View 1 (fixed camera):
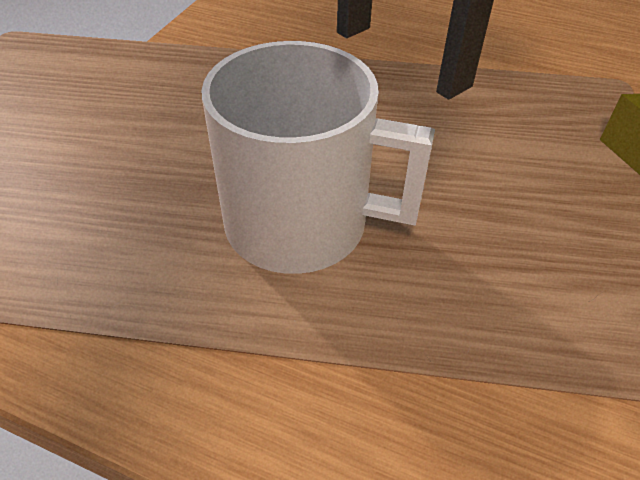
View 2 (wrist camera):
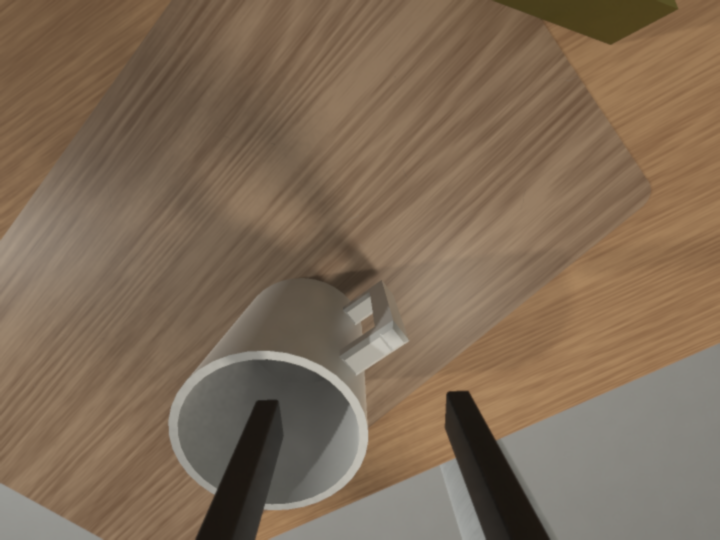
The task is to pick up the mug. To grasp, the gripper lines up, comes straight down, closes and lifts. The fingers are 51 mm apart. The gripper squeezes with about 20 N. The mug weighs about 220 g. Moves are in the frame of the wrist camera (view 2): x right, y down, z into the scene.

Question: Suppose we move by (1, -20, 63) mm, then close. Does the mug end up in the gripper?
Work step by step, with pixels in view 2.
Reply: Open fingertips: (314, 319) and (412, 315)
Their height above the table: 42 mm
Way in: a finger hits the mug at (295, 356).
Answer: No.

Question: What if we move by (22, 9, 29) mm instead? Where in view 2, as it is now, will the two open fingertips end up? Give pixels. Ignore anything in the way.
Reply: (354, 404) and (478, 398)

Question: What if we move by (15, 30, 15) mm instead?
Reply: (333, 480) and (473, 473)

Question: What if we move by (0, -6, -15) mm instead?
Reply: (267, 421) and (460, 412)

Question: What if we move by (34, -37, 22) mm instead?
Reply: (384, 292) and (516, 286)

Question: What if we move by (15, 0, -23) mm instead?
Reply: (318, 463) and (531, 453)

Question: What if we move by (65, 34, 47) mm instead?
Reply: (446, 439) and (554, 433)

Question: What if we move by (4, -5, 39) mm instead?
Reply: (314, 363) and (429, 358)
